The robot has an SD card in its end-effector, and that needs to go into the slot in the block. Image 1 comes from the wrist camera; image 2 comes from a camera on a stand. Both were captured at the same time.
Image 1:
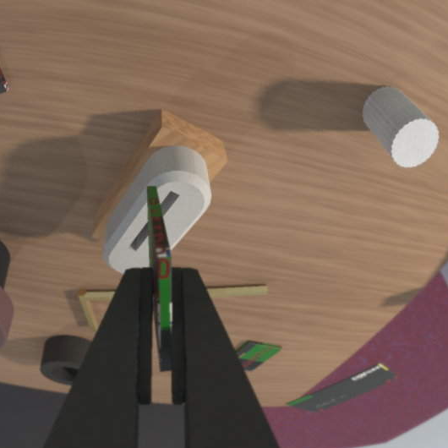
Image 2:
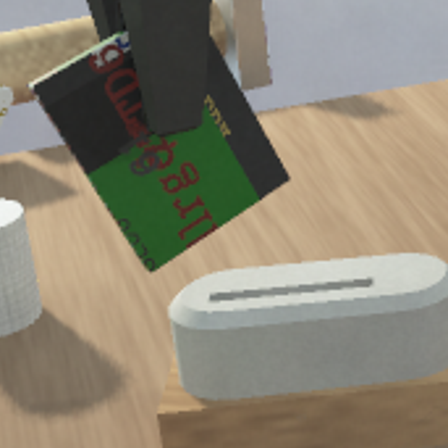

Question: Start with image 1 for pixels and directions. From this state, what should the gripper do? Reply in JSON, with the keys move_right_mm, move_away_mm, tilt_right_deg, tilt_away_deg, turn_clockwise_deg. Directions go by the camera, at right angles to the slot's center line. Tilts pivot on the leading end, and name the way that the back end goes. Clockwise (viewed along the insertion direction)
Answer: {"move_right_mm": -0.2, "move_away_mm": 9.5, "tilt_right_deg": -4, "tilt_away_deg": 20, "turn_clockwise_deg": 30}
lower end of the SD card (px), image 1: [152, 234]
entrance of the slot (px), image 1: [152, 223]
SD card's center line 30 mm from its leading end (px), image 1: [164, 313]
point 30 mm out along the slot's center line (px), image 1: [150, 315]
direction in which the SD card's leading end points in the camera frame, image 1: [-0.08, -0.43, 0.90]
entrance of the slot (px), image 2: [292, 289]
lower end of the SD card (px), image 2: [220, 224]
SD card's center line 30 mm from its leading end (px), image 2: [117, 51]
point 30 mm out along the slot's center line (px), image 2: [270, 107]
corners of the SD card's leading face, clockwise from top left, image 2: [146, 270], [285, 176], [291, 179], [151, 274]
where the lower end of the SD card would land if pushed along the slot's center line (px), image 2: [232, 308]
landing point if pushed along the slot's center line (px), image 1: [153, 196]
